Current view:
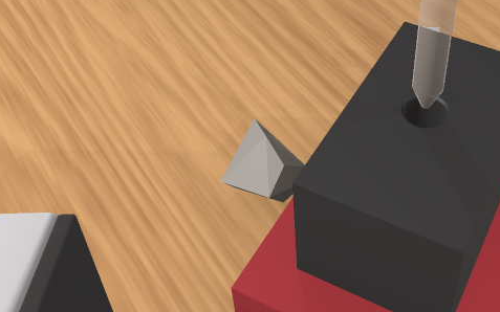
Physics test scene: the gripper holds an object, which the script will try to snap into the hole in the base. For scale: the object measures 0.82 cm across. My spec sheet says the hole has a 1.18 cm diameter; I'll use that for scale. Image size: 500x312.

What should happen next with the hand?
It's lined up and straight, so slide it straight in.
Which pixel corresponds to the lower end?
(425, 106)
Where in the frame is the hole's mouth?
(425, 110)
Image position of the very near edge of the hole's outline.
(423, 126)
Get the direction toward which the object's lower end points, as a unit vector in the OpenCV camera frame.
[-0.03, 0.75, 0.66]
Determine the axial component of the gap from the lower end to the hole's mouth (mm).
2
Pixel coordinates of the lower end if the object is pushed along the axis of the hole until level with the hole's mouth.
(424, 110)
